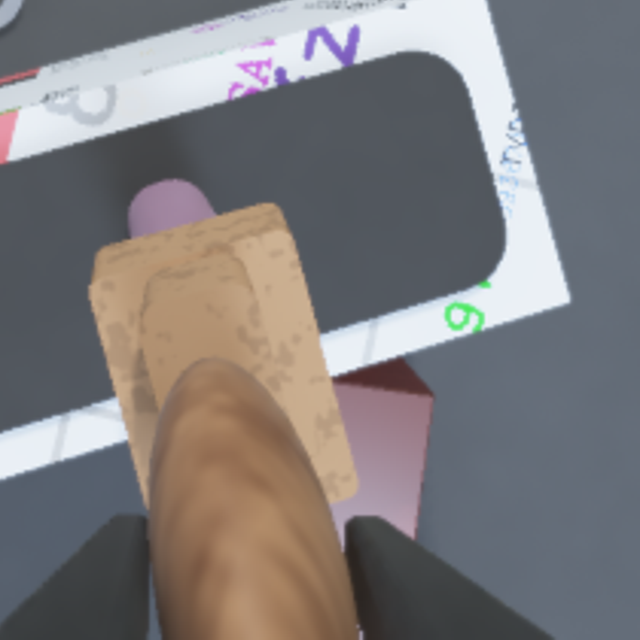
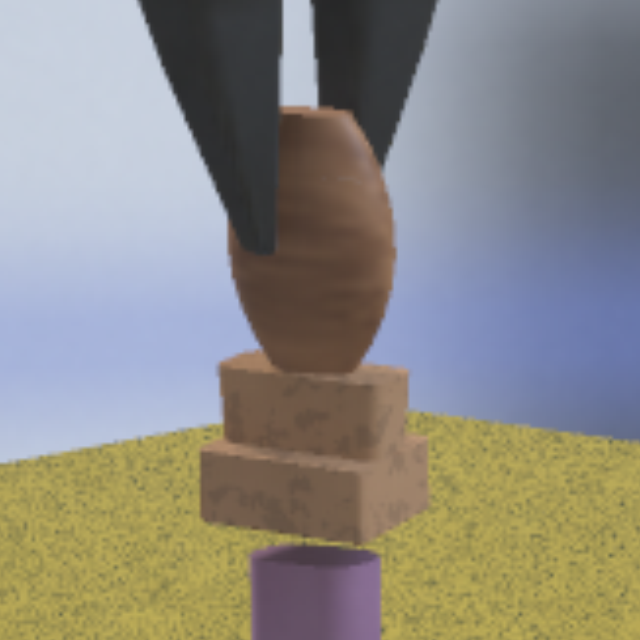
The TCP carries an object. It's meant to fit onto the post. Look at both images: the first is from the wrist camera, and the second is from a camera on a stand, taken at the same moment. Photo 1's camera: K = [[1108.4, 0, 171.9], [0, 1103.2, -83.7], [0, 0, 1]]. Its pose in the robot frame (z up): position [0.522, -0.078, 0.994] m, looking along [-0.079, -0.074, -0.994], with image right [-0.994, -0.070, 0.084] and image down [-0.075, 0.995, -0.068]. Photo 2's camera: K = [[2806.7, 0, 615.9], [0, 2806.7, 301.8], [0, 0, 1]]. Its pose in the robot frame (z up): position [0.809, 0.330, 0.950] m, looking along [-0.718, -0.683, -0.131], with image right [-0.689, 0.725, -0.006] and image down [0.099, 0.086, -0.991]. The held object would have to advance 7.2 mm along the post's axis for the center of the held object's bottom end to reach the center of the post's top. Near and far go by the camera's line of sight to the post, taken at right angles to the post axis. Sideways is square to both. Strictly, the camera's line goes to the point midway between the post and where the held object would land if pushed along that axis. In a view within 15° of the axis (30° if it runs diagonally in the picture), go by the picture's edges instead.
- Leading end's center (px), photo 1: (217, 346)
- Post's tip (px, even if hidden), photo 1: (208, 328)
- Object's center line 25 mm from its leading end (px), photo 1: (231, 439)
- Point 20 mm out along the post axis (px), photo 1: (228, 380)
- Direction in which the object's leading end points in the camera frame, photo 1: [-0.02, 0.00, 1.00]
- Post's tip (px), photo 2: (314, 555)
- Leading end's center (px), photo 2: (316, 514)
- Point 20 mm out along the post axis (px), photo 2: (312, 441)
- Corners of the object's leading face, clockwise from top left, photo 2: (197, 521), (272, 483), (433, 507), (363, 546)
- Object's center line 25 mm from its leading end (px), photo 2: (313, 373)
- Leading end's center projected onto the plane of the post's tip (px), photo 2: (316, 554)
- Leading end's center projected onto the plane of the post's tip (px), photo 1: (211, 329)

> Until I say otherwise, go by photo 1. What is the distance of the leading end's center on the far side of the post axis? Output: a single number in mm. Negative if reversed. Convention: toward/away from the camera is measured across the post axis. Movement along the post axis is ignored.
+0.3

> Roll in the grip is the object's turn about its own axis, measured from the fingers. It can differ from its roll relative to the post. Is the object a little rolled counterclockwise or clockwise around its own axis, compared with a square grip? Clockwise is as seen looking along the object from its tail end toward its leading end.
Counterclockwise

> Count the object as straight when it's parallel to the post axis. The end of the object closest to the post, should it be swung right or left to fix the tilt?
It should be swung left.

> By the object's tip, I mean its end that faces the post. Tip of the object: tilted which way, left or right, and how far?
5.1° to the right

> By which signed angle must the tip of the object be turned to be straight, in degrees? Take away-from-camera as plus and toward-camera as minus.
+2.4°

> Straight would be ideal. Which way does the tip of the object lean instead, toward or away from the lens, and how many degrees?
Toward the lens, 2.4°
